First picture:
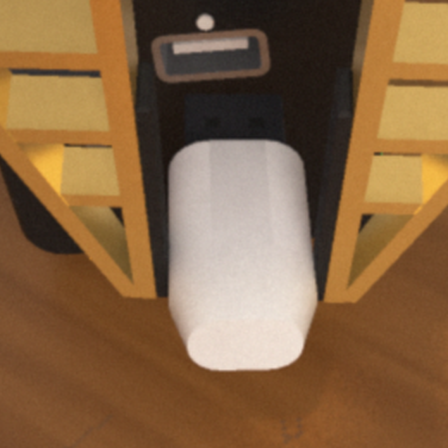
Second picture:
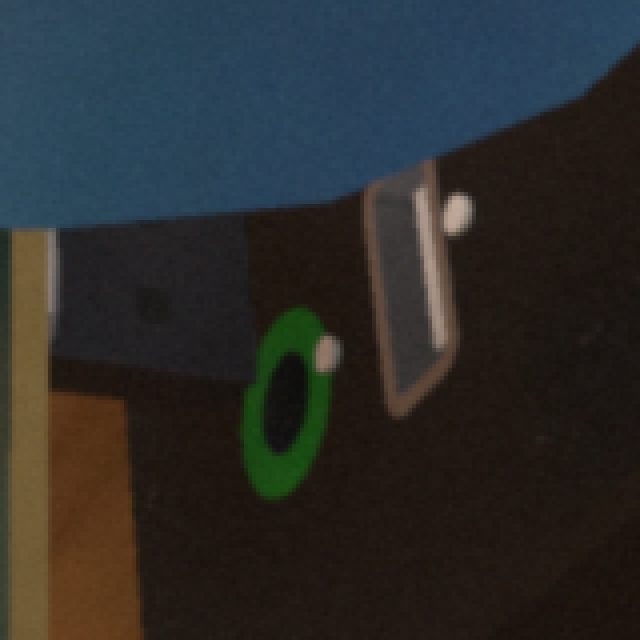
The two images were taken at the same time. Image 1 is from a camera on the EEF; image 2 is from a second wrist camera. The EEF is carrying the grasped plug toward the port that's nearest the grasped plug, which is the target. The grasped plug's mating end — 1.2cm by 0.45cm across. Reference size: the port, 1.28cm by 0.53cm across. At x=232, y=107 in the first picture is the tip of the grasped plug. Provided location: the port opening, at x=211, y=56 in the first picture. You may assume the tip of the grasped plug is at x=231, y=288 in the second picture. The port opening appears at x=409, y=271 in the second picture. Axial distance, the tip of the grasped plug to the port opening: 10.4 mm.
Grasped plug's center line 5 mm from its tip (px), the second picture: x=142, y=276
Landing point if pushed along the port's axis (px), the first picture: x=234, y=54

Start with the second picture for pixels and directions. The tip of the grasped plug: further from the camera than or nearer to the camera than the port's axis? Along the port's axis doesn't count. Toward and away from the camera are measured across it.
Nearer

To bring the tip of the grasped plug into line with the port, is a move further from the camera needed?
Yes

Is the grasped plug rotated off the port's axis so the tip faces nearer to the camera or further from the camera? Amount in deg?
Further, 3°

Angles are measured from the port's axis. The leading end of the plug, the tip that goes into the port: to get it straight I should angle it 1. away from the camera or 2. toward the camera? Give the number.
2
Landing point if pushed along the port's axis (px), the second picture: x=415, y=321
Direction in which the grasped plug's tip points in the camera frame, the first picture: [-0.06, -0.75, 0.66]

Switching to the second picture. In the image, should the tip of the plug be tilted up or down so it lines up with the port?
down

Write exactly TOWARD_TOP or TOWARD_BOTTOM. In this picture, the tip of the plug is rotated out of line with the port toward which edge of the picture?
TOWARD_TOP
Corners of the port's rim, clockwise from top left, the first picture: x=158, y=43, x=258, y=35, x=262, y=68, x=165, y=75
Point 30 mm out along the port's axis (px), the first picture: x=203, y=222
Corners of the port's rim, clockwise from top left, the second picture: x=419, y=142, x=448, y=351, x=398, y=402, x=372, y=196

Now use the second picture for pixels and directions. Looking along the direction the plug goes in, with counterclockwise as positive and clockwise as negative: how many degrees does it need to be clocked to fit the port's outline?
7°

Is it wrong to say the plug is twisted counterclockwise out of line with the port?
Yes
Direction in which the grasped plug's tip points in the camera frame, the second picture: [0.94, 0.11, 0.33]

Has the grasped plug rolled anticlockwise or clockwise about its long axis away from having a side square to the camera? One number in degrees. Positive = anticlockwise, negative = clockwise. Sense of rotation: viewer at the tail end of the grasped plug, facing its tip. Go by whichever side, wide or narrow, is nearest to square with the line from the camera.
27

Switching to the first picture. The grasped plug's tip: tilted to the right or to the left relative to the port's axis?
Left

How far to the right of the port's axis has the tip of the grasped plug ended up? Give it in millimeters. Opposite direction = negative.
3.0
